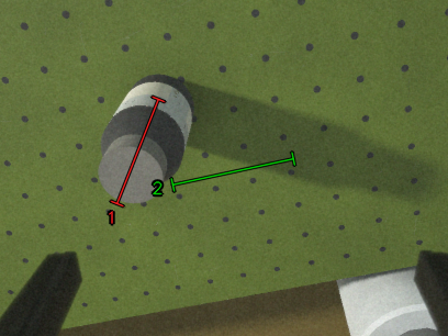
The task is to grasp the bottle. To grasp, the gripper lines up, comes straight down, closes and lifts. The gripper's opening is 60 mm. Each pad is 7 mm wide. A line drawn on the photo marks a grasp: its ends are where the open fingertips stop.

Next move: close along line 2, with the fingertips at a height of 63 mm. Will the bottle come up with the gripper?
No.
